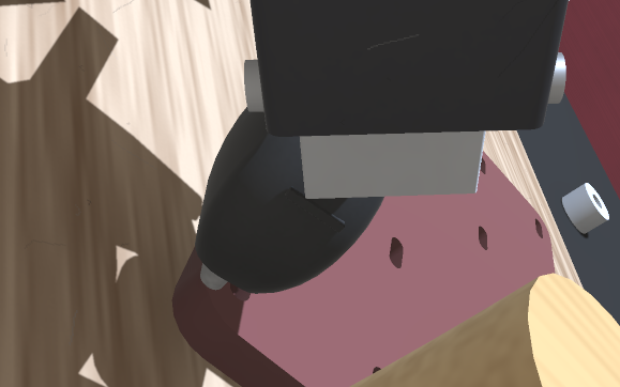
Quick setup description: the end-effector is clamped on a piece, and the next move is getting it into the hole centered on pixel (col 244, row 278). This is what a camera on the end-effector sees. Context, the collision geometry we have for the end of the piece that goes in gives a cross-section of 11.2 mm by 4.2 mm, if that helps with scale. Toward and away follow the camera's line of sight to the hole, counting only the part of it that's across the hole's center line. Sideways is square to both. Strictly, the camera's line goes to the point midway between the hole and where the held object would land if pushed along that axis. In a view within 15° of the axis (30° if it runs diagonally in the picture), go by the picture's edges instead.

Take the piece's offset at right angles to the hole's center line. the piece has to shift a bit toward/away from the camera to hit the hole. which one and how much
away, 13.9 mm
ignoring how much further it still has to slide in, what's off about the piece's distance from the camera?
it's too close
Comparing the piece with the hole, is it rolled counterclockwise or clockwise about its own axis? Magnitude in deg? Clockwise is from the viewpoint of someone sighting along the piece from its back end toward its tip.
counterclockwise, 7°
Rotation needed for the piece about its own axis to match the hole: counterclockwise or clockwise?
clockwise
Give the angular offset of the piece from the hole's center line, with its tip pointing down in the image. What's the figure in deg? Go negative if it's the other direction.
8
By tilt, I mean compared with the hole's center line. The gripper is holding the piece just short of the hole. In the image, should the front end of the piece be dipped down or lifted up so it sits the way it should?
up
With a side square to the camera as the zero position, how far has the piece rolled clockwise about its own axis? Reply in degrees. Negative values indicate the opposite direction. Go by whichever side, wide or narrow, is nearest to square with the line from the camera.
-19
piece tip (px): [212, 267]
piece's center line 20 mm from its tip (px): [283, 189]
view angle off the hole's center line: 53°
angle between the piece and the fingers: 42°
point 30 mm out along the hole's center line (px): [357, 193]
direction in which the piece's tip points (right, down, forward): [-0.66, 0.58, 0.47]
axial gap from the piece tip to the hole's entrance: 6.6 mm
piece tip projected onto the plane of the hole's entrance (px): [189, 286]
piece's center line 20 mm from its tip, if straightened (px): [292, 205]
